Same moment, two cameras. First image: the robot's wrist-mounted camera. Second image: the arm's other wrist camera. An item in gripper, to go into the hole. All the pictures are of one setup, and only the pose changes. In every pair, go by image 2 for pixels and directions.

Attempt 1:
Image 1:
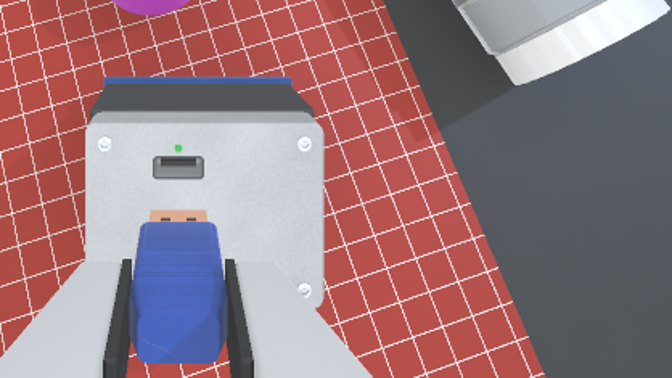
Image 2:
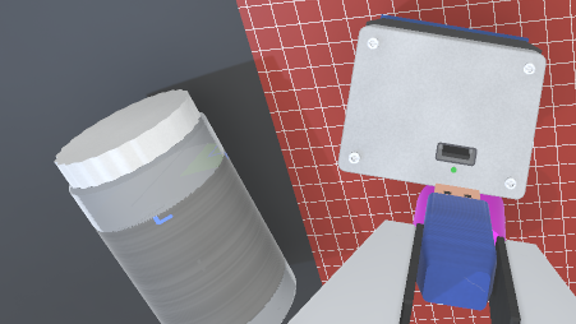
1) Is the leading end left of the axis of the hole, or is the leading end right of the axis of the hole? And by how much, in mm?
0 mm
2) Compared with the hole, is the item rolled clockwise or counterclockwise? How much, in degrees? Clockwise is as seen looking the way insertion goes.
0°
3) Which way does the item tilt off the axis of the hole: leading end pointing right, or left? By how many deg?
0°
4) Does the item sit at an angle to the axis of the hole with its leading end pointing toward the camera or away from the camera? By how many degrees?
0°
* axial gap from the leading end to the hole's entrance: 36 mm

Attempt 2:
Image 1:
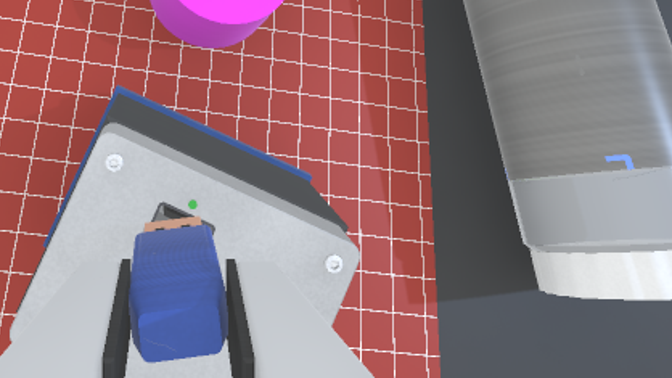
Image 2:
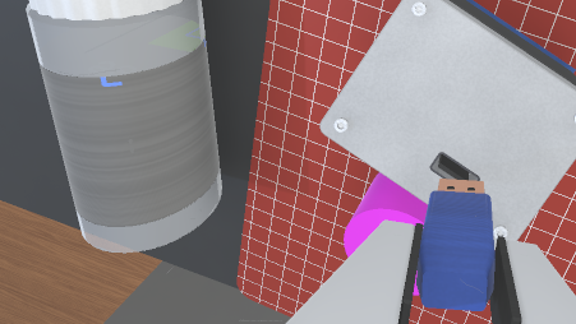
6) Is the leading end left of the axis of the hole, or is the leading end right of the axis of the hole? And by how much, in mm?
right, 2 mm
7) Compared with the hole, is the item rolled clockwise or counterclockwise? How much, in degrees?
counterclockwise, 31°
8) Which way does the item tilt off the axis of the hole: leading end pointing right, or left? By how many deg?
0°
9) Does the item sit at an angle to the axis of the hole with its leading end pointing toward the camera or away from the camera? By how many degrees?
0°
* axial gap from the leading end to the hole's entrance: 6 mm

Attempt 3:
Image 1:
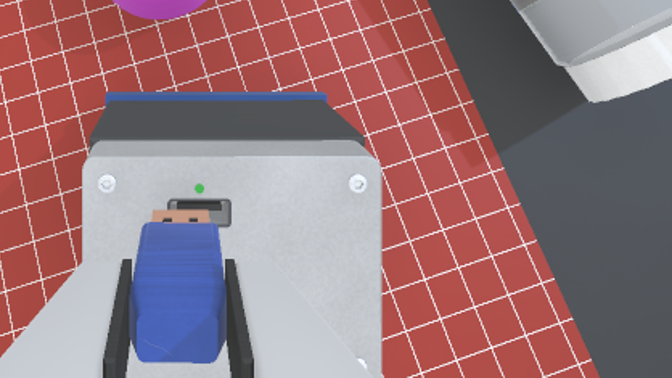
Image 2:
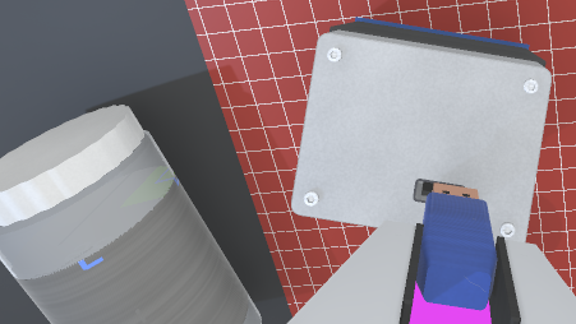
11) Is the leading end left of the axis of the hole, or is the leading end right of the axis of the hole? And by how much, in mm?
right, 4 mm
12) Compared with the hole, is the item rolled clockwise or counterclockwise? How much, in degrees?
0°
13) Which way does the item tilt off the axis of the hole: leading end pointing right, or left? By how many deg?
left, 1°
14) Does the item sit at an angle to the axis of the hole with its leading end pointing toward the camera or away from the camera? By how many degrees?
0°
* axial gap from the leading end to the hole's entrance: 1 mm

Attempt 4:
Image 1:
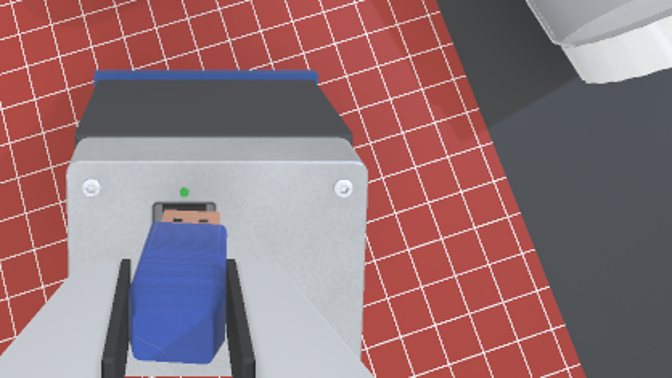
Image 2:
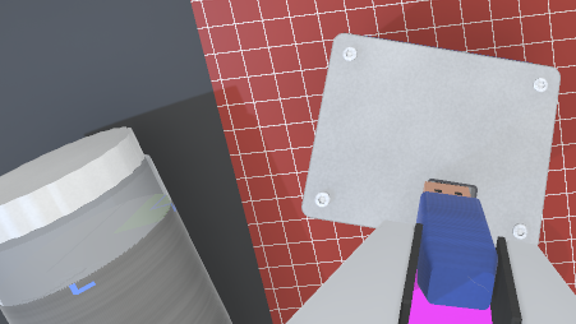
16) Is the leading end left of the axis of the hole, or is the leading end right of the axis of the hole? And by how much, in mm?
left, 2 mm
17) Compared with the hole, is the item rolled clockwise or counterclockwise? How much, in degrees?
0°
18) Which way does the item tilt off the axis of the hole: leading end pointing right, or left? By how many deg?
left, 4°
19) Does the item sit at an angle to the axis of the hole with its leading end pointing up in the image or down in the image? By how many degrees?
up, 8°
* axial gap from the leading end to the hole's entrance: 1 mm

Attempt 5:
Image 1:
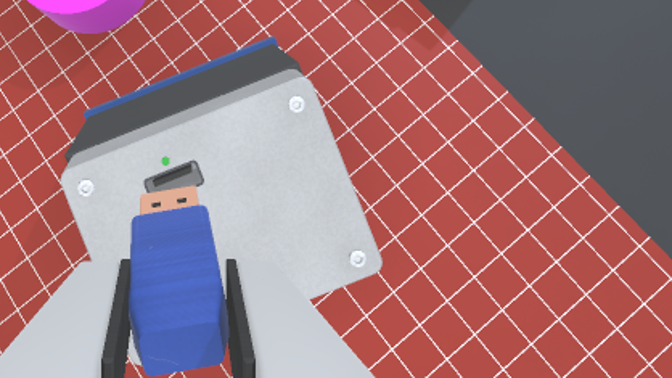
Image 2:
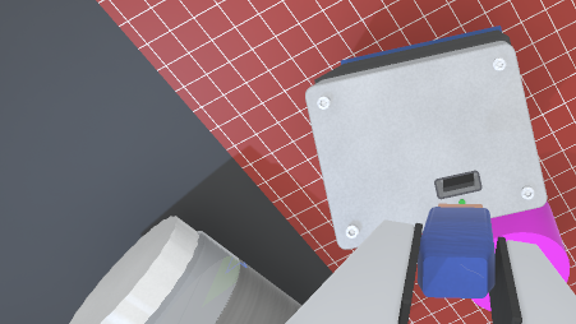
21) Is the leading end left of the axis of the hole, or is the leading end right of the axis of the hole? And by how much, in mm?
right, 1 mm
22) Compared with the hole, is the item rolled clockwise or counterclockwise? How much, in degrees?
clockwise, 13°
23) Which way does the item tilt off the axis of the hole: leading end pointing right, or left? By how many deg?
right, 2°
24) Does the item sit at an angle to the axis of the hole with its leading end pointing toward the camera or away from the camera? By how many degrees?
away, 8°
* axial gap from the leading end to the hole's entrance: 16 mm
